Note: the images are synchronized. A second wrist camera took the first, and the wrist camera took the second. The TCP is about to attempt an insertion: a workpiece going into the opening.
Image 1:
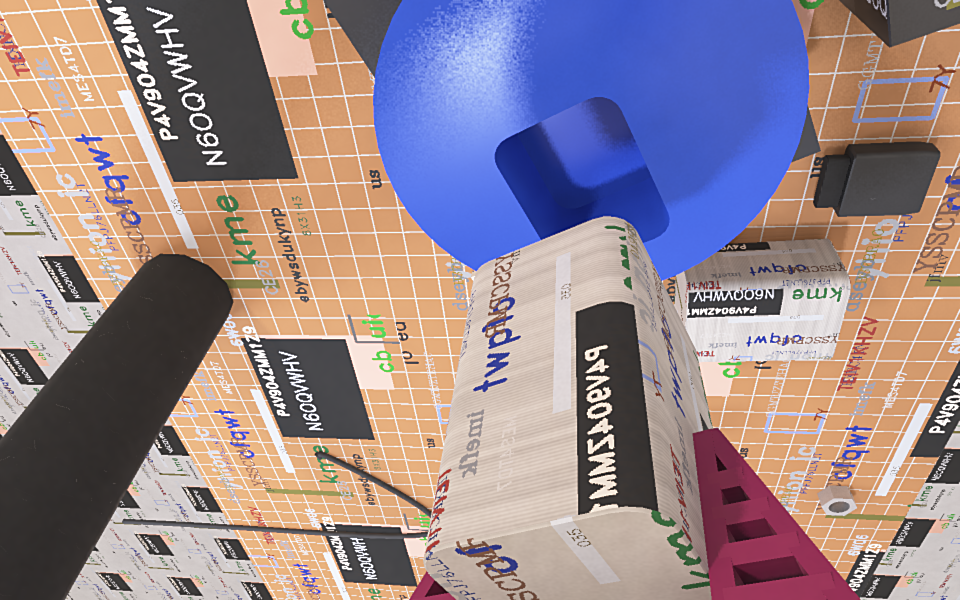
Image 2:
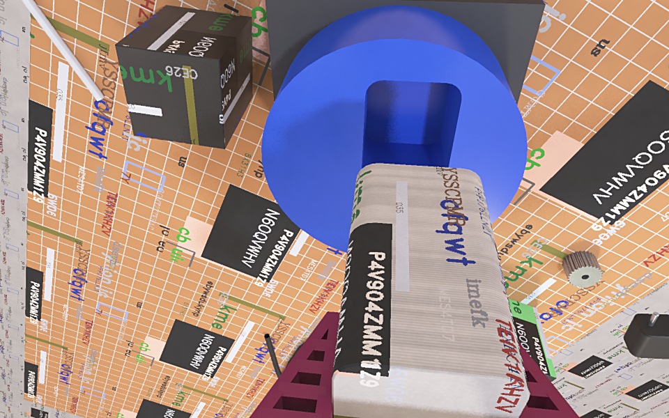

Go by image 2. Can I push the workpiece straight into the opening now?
Yes. It's lined up and straight, so guide it straight in.
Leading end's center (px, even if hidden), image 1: x=588, y=320
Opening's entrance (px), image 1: x=583, y=190
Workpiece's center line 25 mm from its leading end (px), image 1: x=590, y=400
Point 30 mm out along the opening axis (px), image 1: x=585, y=247
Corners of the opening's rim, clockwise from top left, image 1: x=485, y=148, x=611, y=87, x=676, y=230, x=561, y=273
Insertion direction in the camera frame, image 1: [0.11, -0.64, 0.76]
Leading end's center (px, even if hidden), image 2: x=411, y=227
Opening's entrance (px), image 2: x=408, y=137
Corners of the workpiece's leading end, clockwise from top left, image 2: x=358, y=162, x=484, y=170, x=455, y=281, x=353, y=272
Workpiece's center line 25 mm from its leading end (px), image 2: x=413, y=282
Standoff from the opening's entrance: 60 mm
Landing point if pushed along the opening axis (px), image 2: x=408, y=136
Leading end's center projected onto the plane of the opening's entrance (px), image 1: x=584, y=191
